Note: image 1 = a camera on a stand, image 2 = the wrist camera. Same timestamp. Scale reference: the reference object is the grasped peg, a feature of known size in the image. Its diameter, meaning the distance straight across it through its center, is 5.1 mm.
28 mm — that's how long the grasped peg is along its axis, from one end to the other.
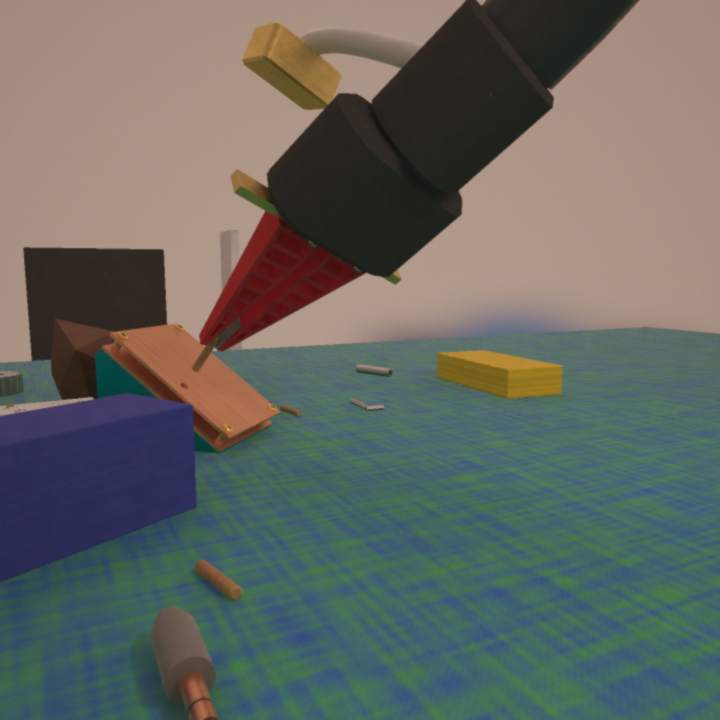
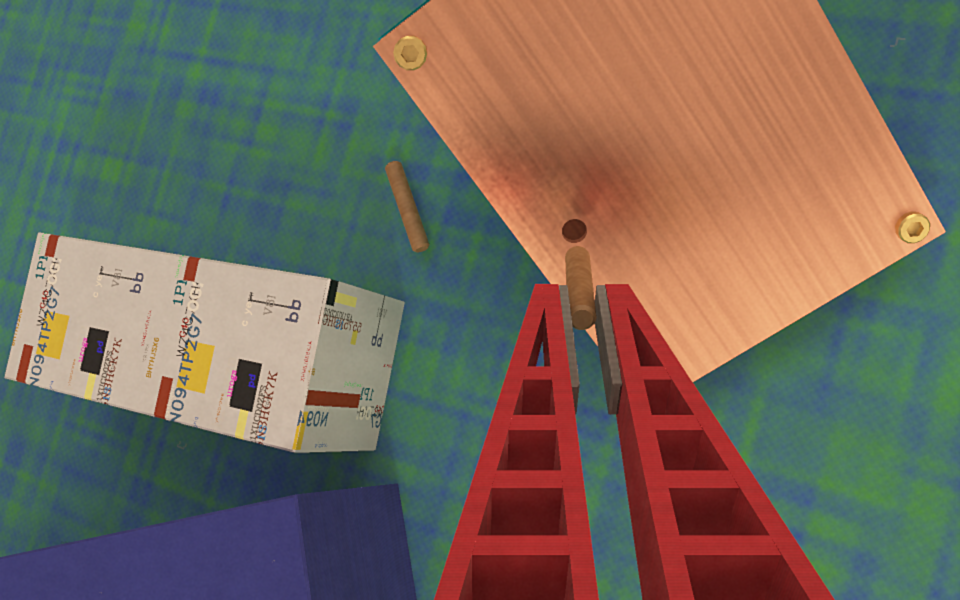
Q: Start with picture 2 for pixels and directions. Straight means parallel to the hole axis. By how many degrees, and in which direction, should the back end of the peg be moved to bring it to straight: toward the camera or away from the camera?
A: 3°, toward the camera
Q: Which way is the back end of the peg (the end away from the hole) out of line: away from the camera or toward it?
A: Away from the camera
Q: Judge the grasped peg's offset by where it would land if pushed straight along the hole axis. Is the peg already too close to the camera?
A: No
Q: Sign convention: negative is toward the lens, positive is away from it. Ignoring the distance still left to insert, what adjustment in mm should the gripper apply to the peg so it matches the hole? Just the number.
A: -0.7
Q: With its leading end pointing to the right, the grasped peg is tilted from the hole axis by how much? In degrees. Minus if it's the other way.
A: 4
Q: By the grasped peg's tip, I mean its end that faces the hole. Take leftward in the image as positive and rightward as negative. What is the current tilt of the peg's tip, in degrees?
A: -4°
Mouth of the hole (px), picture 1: (184, 385)
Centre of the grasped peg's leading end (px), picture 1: (194, 370)
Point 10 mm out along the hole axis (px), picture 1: (192, 373)
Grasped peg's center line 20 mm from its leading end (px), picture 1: (210, 346)
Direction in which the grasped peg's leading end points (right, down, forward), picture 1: [-0.57, 0.73, 0.37]
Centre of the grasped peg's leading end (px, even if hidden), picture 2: (577, 256)
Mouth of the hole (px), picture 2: (574, 231)
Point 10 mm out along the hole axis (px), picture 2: (578, 246)
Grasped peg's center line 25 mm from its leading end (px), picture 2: (581, 311)
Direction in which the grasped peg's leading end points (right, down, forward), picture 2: [0.07, -0.45, 0.89]
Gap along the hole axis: 13.8 mm
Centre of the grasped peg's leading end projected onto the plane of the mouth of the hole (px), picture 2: (572, 234)
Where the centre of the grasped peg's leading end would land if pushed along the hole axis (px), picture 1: (184, 386)
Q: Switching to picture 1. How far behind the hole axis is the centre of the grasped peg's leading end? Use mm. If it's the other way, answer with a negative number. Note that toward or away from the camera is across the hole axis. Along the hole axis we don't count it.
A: -1.0
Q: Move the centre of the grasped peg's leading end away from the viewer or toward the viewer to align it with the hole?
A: Away
